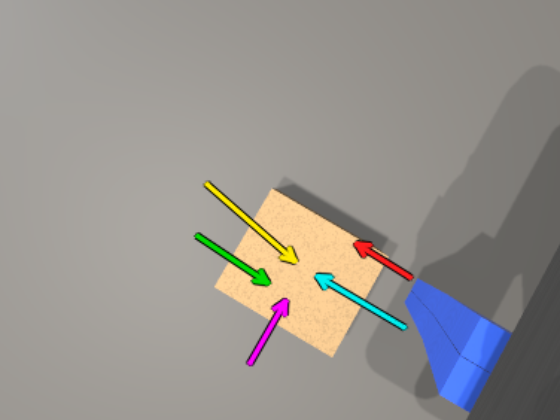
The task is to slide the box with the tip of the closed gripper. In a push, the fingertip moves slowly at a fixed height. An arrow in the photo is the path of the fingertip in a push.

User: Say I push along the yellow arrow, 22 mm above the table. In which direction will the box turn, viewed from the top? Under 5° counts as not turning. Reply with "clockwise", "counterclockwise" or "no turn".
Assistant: no turn
